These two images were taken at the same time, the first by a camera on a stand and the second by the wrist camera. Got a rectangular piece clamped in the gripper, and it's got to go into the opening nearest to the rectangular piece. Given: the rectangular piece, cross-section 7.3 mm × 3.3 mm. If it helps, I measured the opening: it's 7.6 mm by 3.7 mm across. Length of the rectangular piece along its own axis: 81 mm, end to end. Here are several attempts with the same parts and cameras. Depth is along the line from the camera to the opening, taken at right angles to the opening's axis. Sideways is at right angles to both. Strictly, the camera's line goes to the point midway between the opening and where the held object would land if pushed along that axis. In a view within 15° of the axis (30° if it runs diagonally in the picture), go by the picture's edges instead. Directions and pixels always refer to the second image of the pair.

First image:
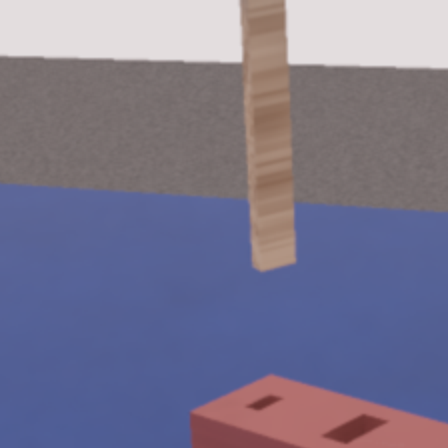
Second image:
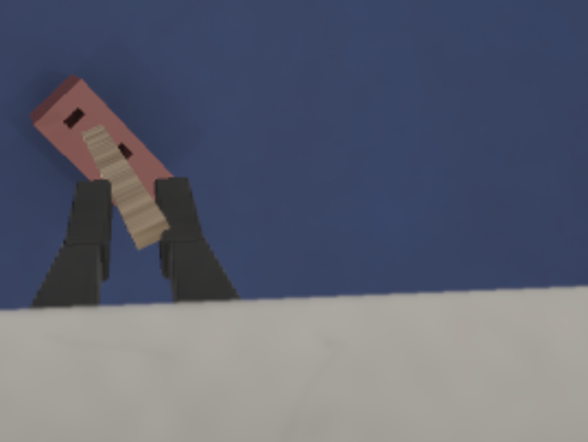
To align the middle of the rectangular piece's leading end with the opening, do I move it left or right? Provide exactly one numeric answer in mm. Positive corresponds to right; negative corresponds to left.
-2.8
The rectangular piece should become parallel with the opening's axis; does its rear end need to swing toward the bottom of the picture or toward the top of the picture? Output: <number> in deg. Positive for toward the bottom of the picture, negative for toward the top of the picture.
-5
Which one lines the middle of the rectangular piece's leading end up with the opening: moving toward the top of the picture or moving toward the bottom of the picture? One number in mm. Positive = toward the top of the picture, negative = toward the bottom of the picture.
1.4
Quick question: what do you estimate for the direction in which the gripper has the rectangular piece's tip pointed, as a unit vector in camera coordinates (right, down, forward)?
[-0.25, -0.29, 0.92]

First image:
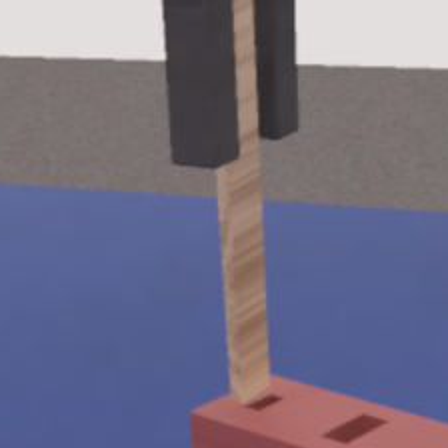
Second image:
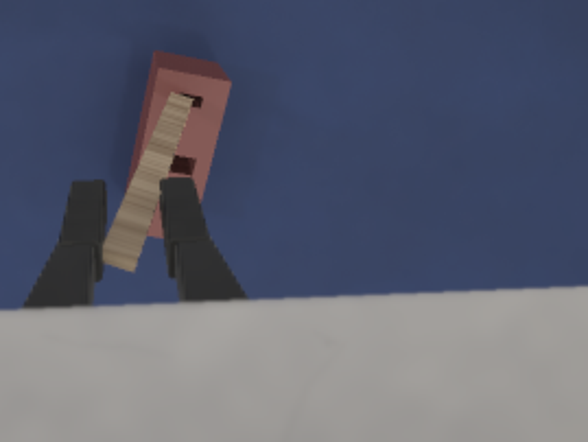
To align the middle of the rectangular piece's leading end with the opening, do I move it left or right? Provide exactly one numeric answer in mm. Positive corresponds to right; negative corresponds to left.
2.8
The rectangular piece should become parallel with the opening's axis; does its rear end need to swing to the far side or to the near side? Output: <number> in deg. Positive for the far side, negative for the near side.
-3
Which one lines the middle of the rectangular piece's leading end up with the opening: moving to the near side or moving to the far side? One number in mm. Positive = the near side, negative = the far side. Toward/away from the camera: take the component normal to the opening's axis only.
-2.1
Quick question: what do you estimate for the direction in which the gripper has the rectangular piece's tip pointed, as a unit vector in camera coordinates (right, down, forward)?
[0.18, -0.48, 0.86]

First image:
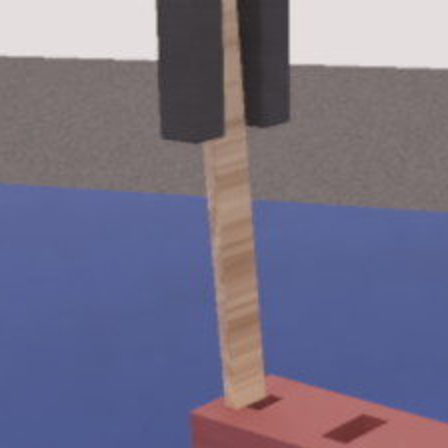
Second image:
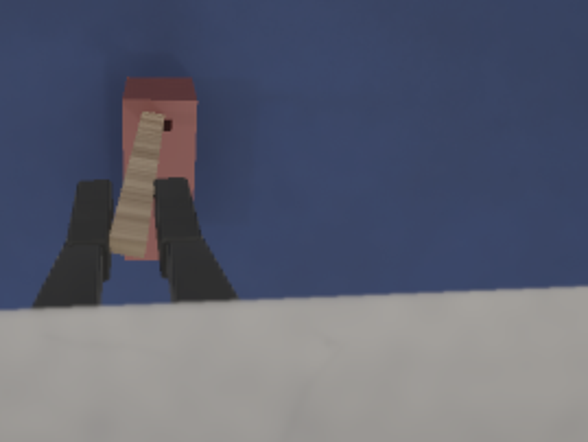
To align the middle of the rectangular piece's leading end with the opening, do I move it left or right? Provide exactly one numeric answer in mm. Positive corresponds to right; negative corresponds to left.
2.4
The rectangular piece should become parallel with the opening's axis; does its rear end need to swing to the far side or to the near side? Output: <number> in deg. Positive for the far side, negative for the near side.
-1
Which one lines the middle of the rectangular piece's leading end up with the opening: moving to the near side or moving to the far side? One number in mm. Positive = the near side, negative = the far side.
-2.7
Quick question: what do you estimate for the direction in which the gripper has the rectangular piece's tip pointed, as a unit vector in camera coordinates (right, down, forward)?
[0.04, -0.39, 0.92]
